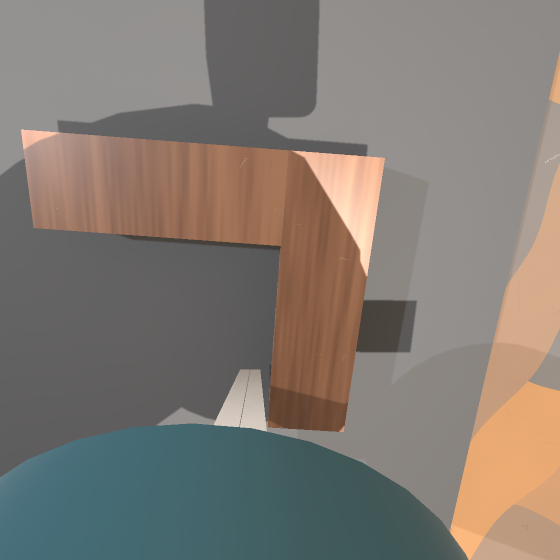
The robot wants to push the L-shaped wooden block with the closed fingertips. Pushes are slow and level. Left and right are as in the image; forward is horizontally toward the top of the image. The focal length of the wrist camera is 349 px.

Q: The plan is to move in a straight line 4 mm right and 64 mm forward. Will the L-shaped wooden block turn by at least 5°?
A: No.

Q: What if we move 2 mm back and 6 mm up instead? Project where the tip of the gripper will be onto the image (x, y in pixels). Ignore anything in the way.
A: [249, 390]

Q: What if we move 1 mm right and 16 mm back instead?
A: [255, 412]
